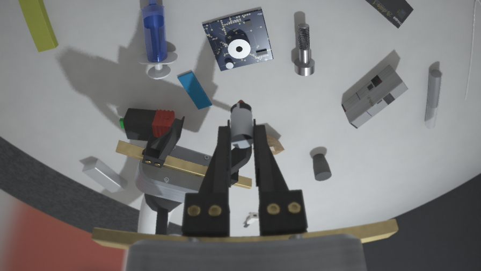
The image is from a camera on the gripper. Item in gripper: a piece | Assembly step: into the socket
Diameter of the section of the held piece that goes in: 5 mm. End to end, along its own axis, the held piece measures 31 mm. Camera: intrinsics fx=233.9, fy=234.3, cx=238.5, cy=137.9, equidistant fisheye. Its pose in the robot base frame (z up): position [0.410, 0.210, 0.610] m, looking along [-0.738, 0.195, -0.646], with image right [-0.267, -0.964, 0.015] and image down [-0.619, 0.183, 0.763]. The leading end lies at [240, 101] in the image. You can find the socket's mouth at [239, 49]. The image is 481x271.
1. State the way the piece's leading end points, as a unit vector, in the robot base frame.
[0.00, 0.00, -1.00]
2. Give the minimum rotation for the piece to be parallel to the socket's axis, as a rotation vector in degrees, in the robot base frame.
[0, 0, 0]
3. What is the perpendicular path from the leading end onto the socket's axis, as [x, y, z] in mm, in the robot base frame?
[-1.3, 0.3, 0.0]
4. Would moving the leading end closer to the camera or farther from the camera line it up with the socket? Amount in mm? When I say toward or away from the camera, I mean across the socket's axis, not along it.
Farther, 1.4 mm
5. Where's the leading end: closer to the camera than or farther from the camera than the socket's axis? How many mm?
Closer, 1.4 mm
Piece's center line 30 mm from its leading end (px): [242, 139]
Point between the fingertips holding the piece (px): [241, 130]
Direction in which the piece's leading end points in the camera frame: [-0.01, -0.76, 0.65]
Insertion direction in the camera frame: [-0.01, -0.76, 0.65]
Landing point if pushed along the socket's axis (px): [239, 47]
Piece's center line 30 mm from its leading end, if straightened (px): [242, 139]
